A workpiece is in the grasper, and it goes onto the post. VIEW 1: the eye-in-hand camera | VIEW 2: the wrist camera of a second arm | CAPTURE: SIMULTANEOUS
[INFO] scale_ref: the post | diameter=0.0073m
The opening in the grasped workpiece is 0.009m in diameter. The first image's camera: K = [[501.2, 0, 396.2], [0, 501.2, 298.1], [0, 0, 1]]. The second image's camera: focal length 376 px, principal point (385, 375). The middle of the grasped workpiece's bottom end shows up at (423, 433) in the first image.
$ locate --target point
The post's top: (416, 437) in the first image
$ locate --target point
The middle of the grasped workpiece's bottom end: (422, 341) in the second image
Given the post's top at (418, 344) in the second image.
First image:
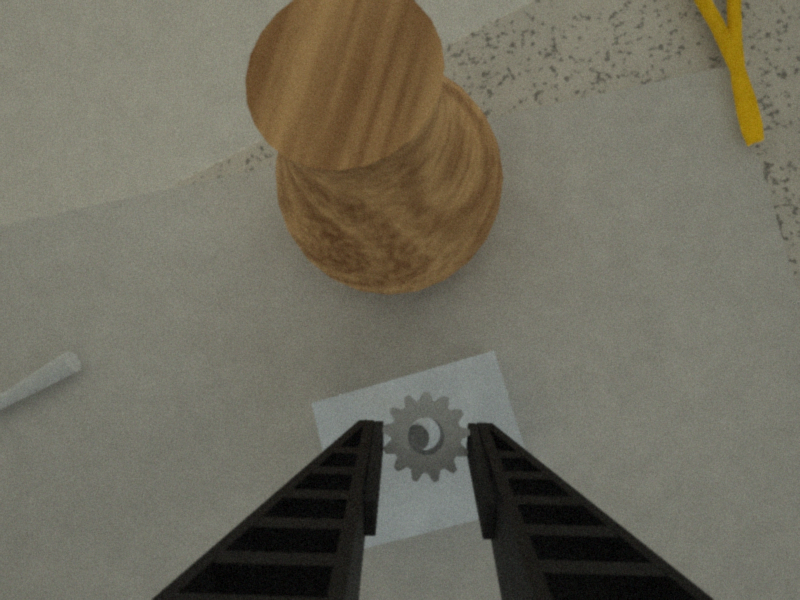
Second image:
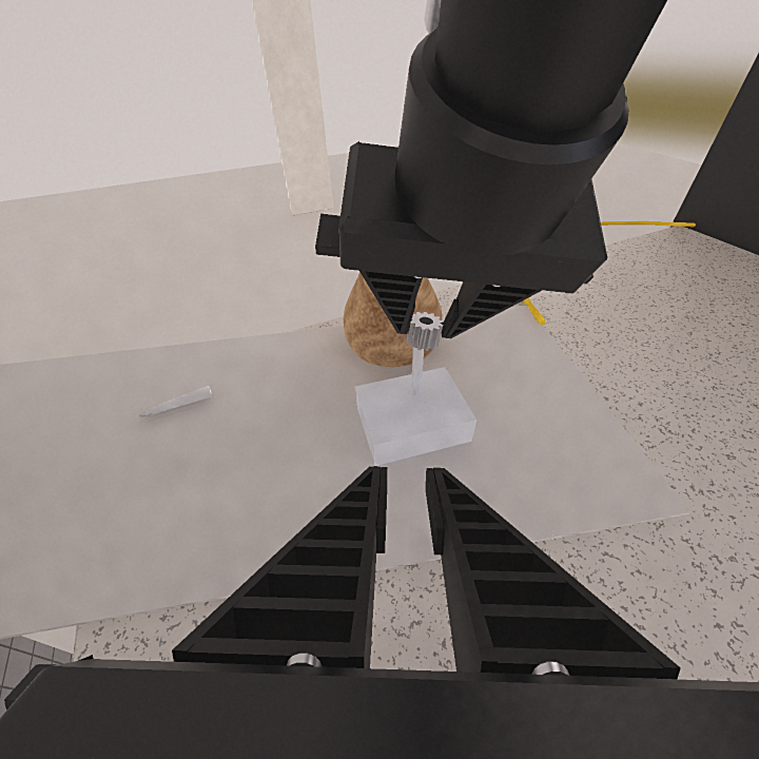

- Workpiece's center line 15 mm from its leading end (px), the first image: (426, 436)
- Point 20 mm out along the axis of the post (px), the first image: (407, 448)
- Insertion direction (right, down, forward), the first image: [0.14, 0.14, 0.98]
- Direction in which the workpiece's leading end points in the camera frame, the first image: [0.02, 0.22, 0.98]
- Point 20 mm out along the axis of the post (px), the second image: (420, 319)
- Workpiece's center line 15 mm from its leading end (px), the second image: (426, 321)
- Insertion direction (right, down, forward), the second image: [0.02, 0.72, 0.69]
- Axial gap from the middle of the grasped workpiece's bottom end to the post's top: 0.18 cm
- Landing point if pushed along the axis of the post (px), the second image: (421, 343)
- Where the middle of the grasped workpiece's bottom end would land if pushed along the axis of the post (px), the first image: (424, 432)

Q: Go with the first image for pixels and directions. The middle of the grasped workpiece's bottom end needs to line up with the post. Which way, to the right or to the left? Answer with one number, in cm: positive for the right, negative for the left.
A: -0.23

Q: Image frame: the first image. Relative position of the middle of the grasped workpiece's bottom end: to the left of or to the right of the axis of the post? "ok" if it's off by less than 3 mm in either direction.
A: ok

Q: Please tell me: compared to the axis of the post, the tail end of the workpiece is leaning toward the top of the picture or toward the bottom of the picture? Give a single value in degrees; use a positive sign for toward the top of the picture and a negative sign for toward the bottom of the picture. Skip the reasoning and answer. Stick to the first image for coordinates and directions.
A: 4.2

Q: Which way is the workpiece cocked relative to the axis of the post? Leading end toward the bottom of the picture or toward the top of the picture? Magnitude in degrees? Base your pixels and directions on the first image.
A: Down, 4.2°

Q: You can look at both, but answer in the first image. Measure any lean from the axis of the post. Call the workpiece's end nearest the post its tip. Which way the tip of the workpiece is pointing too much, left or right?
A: It points too much to the left.

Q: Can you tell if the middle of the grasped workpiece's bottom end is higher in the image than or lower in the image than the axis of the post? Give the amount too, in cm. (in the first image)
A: Higher, 0.15 cm

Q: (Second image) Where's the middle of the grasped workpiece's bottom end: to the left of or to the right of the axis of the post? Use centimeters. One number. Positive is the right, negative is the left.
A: 0.21

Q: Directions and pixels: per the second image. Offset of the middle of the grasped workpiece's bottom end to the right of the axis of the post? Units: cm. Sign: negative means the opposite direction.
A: 0.21

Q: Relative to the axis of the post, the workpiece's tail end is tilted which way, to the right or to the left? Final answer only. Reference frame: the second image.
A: Right

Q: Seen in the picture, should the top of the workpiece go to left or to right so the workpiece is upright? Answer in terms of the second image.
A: left
